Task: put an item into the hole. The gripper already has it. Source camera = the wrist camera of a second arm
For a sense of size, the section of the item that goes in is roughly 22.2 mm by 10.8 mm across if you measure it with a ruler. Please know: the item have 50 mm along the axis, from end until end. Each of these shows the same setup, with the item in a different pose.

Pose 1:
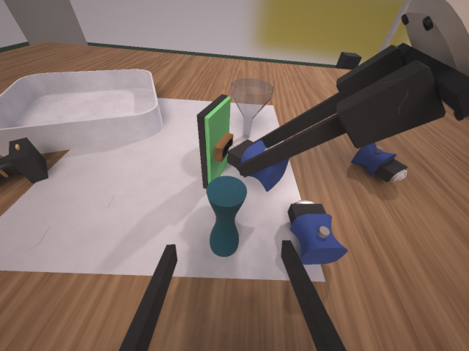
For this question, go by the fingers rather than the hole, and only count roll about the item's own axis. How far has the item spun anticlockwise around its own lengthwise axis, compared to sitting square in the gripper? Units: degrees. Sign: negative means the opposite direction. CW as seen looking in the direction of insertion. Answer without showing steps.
-0.1
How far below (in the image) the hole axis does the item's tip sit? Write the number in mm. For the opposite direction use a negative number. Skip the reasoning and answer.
-1.5
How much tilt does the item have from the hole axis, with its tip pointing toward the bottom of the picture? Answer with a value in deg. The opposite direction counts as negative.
-10.9
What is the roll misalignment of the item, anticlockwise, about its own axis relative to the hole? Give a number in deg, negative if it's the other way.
-1.7
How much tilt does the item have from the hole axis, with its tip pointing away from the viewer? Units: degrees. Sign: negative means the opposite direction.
15.8
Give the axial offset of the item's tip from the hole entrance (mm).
5.1

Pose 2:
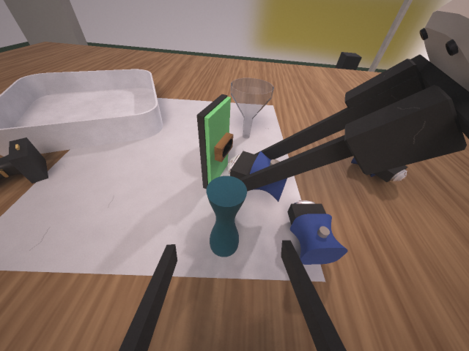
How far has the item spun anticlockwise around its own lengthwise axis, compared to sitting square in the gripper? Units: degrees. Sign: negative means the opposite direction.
0.0
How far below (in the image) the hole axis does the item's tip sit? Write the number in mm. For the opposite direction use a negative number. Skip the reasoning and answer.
12.4
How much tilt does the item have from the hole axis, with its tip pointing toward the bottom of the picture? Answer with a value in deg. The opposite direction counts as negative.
-1.0
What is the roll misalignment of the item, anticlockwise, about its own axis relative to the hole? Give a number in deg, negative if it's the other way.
0.0
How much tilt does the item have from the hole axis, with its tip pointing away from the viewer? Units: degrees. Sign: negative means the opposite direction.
0.8
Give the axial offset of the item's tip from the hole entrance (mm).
10.0

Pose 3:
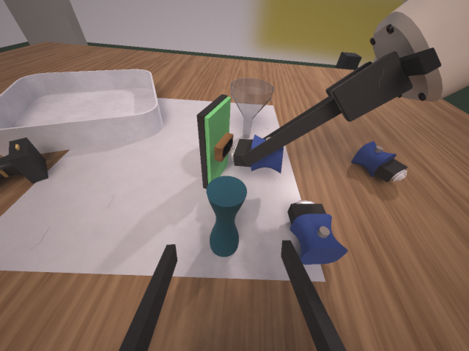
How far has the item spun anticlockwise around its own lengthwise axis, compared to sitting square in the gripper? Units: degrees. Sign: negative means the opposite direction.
17.8
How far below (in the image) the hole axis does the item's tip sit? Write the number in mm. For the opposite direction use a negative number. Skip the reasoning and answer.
2.4
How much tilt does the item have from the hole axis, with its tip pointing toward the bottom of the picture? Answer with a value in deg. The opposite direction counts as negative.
12.6
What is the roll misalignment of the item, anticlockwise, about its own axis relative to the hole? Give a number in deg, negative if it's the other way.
0.1
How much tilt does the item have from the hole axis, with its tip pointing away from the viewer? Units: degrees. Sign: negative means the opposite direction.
-1.6
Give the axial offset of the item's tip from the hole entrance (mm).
1.9

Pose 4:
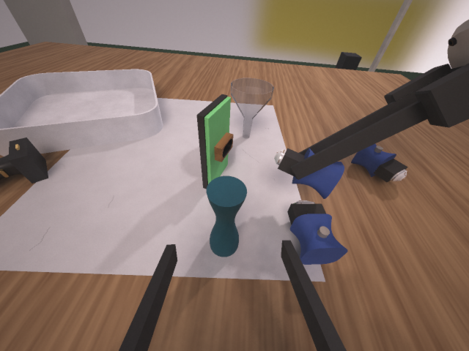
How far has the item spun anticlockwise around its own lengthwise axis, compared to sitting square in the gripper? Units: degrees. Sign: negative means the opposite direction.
0.0
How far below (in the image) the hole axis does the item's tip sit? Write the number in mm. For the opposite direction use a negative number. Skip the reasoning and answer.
-6.3
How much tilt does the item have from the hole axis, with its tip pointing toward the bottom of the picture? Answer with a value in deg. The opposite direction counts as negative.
-8.2
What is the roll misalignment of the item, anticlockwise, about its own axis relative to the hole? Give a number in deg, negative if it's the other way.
-21.7
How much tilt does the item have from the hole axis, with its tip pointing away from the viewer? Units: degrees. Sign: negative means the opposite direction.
-1.7
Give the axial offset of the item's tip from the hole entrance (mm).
45.2

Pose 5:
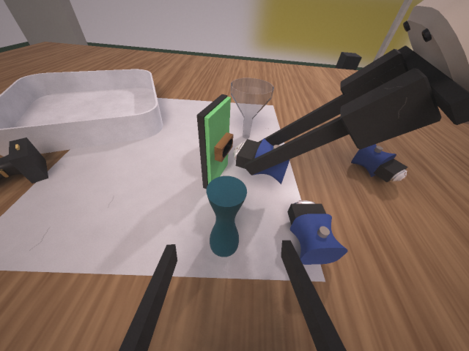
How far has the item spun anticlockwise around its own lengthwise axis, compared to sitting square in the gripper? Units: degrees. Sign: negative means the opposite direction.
0.0
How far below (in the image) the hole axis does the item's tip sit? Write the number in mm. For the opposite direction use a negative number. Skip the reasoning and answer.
0.0
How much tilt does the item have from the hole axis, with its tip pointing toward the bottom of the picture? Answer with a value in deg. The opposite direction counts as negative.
0.0
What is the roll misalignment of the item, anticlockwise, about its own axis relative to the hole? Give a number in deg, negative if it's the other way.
0.0
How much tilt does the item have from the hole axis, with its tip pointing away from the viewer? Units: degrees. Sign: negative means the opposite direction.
0.0
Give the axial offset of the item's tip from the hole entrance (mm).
7.7
